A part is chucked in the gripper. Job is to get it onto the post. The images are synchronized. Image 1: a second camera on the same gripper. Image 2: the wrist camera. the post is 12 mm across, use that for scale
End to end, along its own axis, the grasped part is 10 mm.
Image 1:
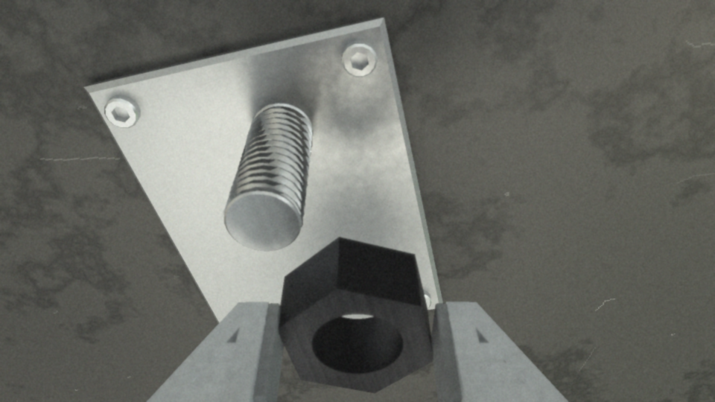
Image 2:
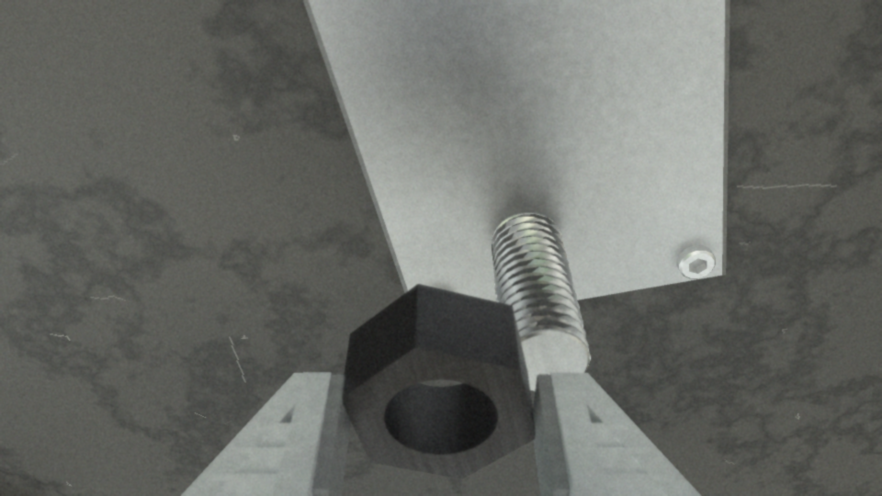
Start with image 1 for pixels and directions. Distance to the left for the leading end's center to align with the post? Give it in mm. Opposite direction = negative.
15.0
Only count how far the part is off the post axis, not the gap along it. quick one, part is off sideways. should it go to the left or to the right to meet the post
to the left
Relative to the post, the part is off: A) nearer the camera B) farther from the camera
B
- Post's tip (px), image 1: [262, 223]
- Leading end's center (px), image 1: [357, 290]
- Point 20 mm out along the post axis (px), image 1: [240, 328]
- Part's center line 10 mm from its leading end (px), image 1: [357, 344]
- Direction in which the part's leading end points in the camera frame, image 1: [0.00, -0.60, 0.80]
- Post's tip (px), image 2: [546, 363]
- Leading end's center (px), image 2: [440, 351]
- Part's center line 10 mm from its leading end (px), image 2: [440, 417]
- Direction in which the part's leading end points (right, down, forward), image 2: [0.00, -0.60, 0.80]
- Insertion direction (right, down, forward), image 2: [0.00, -0.60, 0.80]
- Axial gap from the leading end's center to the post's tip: 5.8 mm
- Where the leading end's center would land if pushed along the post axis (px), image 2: [440, 318]
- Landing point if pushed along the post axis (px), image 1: [357, 264]
